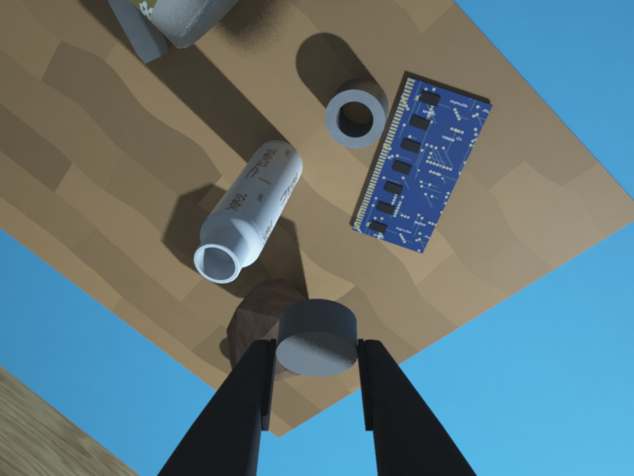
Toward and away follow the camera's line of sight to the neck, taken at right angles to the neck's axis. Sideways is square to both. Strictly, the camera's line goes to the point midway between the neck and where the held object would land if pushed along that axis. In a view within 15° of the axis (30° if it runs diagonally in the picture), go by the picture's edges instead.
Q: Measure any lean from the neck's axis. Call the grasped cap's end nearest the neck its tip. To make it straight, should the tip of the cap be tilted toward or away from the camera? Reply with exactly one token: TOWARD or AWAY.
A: AWAY

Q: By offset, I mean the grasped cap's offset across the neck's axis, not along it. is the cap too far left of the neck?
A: no

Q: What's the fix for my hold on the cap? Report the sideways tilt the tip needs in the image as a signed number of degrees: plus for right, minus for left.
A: 14°

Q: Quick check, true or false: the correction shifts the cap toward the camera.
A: False
